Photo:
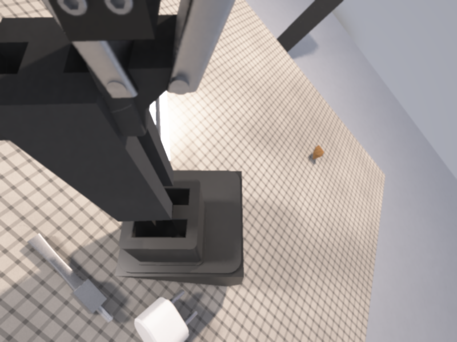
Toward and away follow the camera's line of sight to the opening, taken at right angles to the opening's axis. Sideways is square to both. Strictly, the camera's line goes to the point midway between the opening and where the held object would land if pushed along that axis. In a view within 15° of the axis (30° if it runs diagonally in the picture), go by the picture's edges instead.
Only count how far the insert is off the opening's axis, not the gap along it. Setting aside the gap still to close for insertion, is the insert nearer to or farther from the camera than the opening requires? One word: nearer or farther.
farther
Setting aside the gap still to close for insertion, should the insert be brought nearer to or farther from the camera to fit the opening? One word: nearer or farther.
nearer
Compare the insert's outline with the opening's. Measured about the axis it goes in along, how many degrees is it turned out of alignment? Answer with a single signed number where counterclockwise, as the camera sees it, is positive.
+3 degrees
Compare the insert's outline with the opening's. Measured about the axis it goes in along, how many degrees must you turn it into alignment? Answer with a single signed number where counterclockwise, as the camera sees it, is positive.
-3 degrees
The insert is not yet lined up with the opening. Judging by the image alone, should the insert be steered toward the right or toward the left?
Toward the right
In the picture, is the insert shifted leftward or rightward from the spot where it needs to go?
It's shifted leftward.
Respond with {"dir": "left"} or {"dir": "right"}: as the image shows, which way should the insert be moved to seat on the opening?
{"dir": "right"}
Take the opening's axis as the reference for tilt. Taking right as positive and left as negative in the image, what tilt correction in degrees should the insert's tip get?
-2°
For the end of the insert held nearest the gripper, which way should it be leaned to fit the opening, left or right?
right
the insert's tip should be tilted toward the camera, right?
yes
